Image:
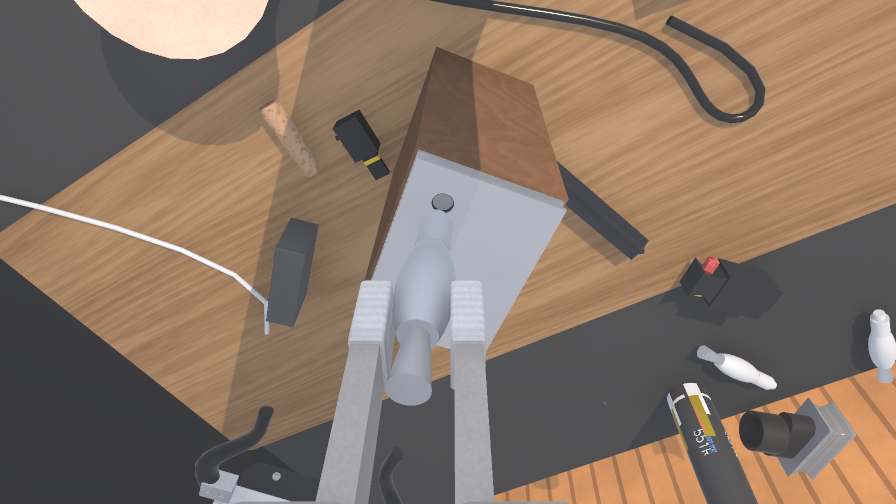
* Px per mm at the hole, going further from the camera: 2.7
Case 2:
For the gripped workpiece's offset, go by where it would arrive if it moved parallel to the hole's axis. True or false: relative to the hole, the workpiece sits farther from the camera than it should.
False
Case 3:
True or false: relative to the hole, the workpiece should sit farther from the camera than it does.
True
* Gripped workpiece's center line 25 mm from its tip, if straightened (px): (432, 265)
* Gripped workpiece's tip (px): (437, 217)
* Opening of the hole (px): (442, 203)
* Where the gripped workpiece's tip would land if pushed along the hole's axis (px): (439, 199)
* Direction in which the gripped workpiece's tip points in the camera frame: [0.06, -0.57, 0.82]
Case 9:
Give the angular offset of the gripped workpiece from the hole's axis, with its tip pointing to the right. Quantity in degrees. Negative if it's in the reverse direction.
2
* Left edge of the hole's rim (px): (432, 202)
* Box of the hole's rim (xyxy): [432, 194, 453, 212]
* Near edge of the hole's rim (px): (443, 194)
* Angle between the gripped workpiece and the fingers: 4°
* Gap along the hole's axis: 11.6 mm
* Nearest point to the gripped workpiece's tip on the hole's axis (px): (441, 221)
